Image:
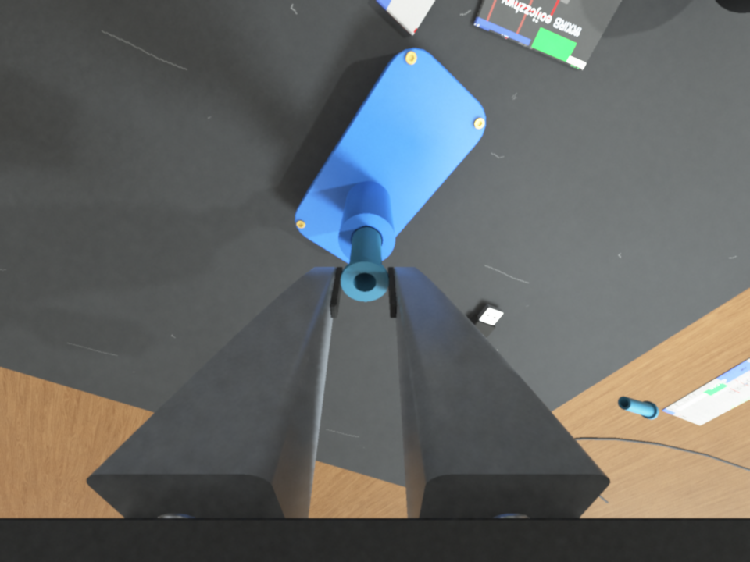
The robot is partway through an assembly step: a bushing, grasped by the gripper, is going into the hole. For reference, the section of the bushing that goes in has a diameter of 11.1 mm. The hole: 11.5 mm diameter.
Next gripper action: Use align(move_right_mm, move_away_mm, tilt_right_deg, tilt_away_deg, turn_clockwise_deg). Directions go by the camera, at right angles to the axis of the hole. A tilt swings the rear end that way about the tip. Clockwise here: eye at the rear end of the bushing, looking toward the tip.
align(0.0, 0.0, 0, 0, 0)
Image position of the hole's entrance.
(366, 240)
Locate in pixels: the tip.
(366, 240)
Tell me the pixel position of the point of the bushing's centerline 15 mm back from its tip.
(365, 260)
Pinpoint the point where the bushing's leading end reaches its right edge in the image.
(381, 241)
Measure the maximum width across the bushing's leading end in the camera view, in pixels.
29
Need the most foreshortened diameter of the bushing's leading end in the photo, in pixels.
26
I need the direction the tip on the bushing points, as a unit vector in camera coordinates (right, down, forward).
[0.00, -0.56, 0.83]
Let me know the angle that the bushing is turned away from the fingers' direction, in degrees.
0
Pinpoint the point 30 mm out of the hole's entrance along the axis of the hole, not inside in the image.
(364, 284)
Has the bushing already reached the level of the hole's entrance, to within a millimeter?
Yes
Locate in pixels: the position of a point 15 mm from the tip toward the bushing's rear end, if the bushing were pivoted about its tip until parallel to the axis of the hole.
(365, 260)
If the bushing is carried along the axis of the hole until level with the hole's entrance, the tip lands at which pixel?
(366, 240)
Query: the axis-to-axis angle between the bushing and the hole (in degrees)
0
